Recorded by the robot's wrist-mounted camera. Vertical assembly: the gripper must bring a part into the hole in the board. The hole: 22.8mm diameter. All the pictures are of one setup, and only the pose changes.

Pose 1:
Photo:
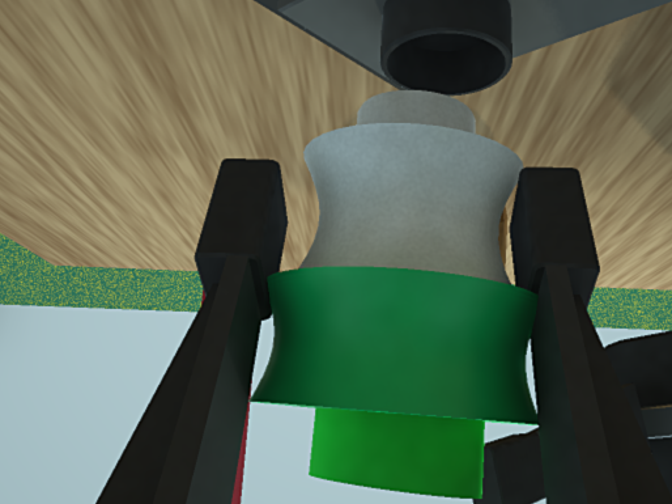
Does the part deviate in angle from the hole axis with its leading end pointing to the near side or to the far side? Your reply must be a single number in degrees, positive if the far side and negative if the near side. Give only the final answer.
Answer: -2.5
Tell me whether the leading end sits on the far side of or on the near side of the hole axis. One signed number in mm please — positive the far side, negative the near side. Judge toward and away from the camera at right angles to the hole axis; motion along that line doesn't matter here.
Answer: -0.9
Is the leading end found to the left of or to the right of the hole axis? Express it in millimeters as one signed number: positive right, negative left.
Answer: -5.3
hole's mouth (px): (445, 66)
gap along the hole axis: 10.8 mm

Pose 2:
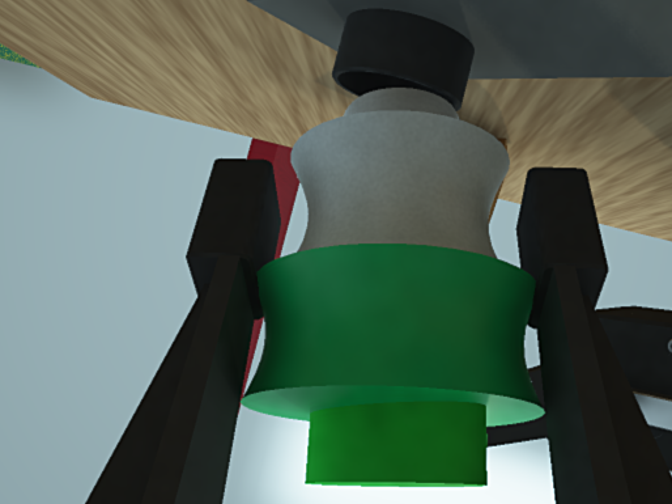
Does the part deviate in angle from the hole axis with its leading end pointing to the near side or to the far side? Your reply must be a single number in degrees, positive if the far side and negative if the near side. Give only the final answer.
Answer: 18.3
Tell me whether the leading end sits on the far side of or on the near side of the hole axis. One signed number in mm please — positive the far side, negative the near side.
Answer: -0.2
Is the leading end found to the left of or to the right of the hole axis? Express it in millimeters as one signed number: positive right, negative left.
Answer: 2.1
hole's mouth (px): (395, 93)
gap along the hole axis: 4.3 mm

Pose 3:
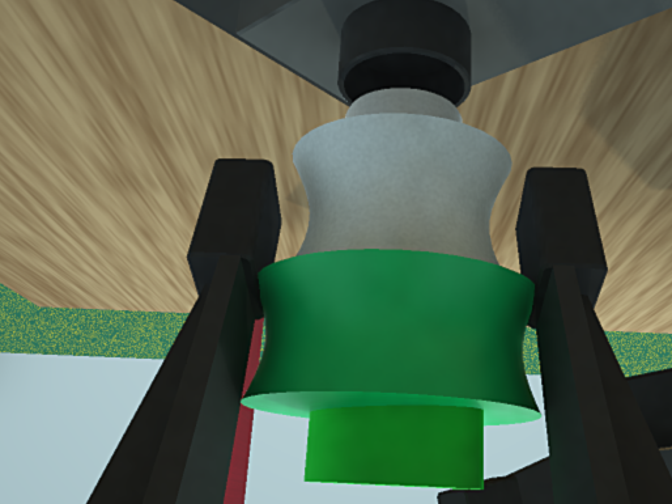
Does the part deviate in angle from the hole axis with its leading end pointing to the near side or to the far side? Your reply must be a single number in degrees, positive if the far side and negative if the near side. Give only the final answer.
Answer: -1.2
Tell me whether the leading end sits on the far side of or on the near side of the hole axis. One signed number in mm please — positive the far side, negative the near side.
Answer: 2.0
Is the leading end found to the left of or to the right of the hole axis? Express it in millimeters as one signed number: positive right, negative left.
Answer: 0.1
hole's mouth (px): (404, 88)
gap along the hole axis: 5.1 mm

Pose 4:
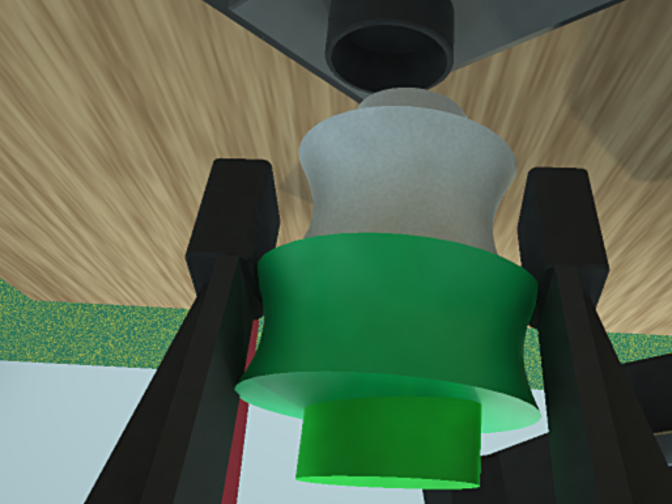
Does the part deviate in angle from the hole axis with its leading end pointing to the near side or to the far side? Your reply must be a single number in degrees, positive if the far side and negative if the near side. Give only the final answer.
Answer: 1.8
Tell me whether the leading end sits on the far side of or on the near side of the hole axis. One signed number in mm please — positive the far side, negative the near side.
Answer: 0.6
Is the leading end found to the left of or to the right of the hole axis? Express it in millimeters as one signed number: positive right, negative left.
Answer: 4.7
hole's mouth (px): (389, 62)
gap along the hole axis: 12.4 mm

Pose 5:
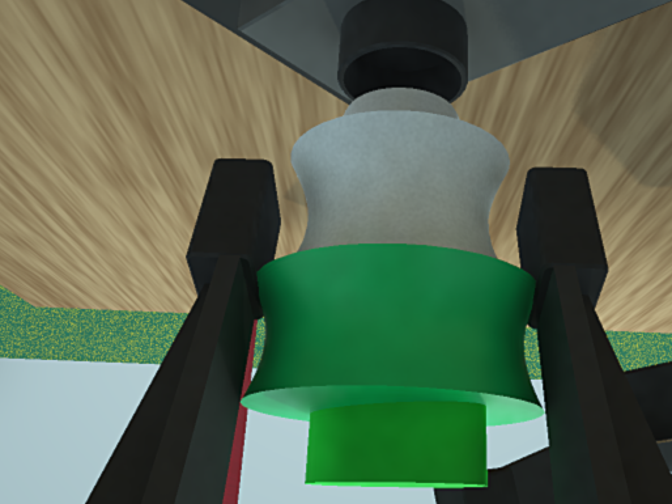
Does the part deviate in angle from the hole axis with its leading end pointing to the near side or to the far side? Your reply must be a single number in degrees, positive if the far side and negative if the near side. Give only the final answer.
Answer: 0.0
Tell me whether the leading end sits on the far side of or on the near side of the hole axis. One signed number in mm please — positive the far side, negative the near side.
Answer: 0.0
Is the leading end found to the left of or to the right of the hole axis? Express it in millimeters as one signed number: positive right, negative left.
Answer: 0.0
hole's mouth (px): (402, 82)
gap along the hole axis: 7.8 mm

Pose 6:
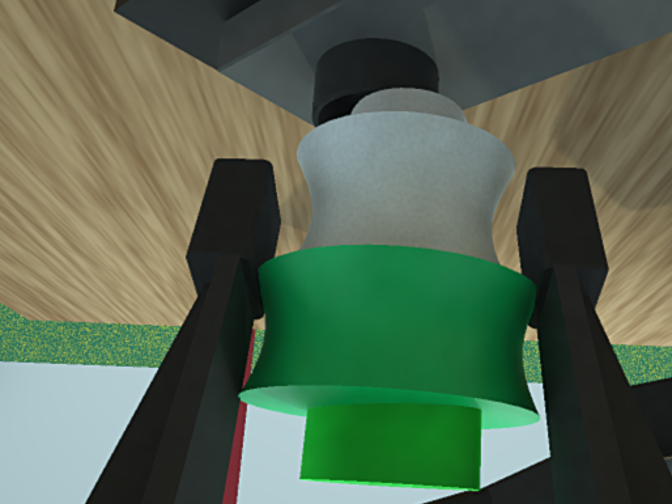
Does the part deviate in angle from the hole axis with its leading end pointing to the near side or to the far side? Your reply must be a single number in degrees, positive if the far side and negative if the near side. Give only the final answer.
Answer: -0.8
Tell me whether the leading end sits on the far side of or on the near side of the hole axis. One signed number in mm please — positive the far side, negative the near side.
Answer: -7.1
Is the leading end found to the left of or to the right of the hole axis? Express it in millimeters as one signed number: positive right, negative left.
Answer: 6.5
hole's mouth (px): (375, 123)
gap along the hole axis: 2.6 mm

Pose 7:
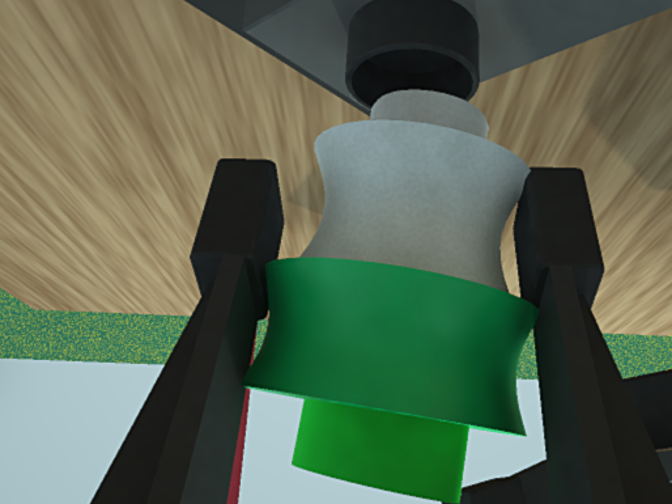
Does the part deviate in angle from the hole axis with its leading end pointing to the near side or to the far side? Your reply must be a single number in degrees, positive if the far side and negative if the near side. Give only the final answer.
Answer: -6.2
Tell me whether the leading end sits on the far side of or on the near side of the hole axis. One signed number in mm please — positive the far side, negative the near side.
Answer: 1.4
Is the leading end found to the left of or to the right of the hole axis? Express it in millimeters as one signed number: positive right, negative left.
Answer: 3.5
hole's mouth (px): (411, 85)
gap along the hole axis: 5.8 mm
